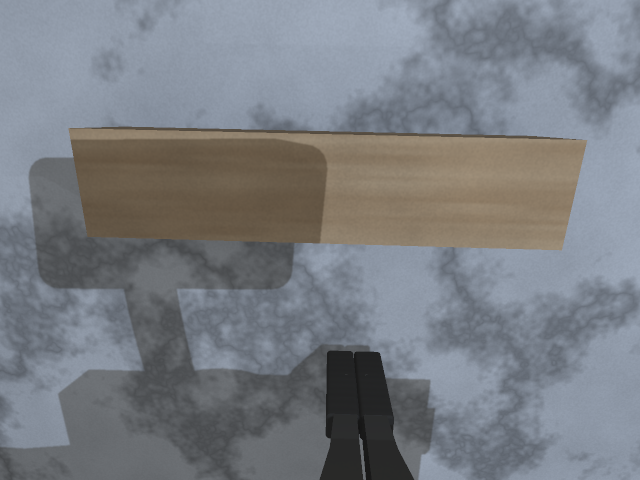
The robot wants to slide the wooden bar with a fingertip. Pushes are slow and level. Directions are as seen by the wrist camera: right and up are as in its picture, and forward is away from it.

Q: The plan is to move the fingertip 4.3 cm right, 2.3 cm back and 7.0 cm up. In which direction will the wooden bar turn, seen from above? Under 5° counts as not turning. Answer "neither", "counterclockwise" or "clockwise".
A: counterclockwise
